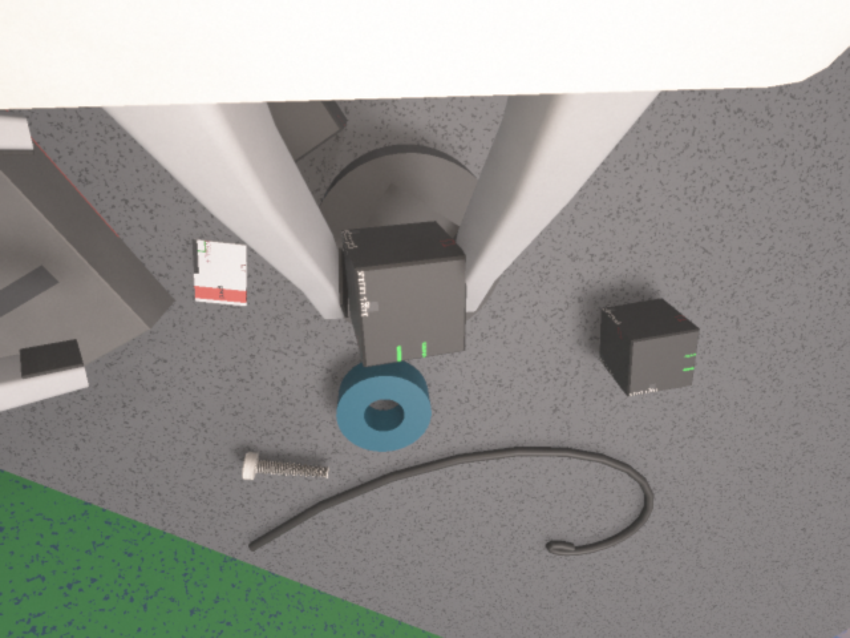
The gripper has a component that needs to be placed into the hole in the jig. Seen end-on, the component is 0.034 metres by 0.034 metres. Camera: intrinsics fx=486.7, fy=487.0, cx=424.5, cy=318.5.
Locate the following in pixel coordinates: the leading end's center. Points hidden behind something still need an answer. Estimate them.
(391, 269)
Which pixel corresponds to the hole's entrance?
(405, 243)
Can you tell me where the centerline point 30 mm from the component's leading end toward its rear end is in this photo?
(409, 304)
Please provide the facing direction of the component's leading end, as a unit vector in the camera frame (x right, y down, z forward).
[-0.25, -0.46, 0.85]
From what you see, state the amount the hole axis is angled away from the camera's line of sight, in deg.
18.9°
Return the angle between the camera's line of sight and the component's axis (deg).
25.0°
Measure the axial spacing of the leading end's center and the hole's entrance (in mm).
35 mm
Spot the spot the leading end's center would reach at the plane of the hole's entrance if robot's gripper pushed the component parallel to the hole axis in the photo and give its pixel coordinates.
(389, 239)
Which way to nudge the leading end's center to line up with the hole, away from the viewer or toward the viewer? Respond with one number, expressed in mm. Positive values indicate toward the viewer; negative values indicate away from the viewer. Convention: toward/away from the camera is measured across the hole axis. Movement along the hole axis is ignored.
-3
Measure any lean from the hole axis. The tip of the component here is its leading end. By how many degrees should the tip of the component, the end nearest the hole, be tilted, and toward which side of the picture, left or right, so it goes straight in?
9.4° to the right
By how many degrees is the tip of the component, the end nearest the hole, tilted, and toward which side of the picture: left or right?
9.4° to the left
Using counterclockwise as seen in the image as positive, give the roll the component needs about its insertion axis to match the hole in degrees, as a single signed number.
-35.0
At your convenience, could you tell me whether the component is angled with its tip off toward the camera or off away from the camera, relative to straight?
Toward
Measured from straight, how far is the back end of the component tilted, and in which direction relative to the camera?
2.0°, away from the camera
